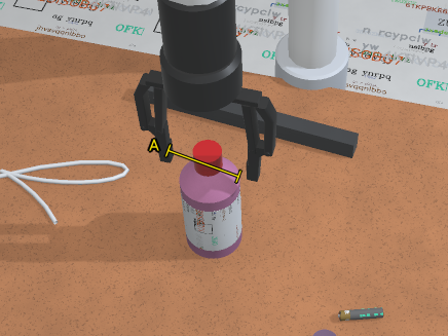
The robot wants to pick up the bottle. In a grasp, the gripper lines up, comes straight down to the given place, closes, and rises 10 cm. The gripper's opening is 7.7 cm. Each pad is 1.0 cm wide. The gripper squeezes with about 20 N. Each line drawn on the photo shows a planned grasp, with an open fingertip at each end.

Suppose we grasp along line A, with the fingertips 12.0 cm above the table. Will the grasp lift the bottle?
Yes
